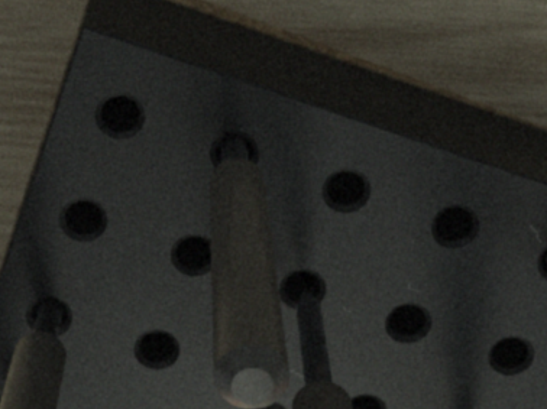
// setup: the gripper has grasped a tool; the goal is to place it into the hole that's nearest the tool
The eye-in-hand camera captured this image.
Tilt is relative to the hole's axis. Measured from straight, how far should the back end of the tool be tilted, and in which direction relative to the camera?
2°, away from the camera

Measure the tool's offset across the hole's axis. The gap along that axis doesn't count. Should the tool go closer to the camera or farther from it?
Farther
